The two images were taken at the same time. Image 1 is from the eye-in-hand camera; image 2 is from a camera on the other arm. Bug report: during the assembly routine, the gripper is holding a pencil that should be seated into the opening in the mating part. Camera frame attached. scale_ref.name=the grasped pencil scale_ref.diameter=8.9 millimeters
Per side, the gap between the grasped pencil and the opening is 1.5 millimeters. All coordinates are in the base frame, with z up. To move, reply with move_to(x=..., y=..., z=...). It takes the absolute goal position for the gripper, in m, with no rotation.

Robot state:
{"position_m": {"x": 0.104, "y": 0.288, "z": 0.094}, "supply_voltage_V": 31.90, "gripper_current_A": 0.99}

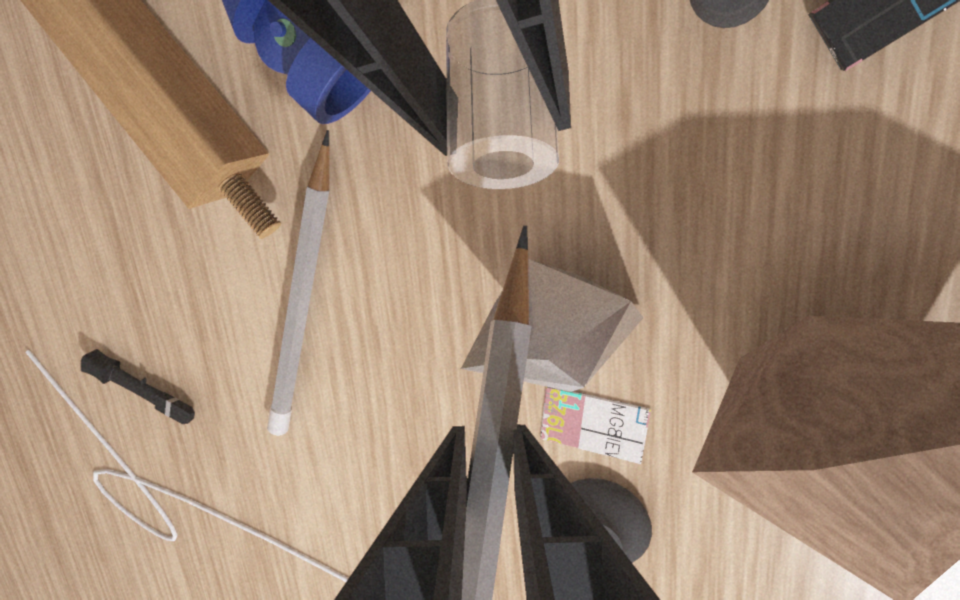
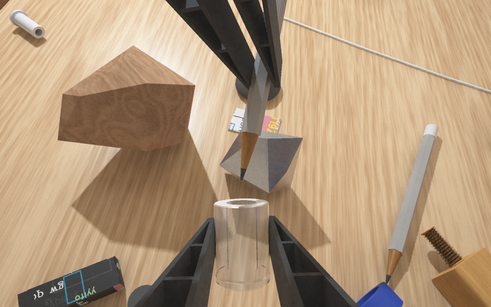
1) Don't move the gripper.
move_to(x=0.104, y=0.288, z=0.094)

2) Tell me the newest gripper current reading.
0.99 A
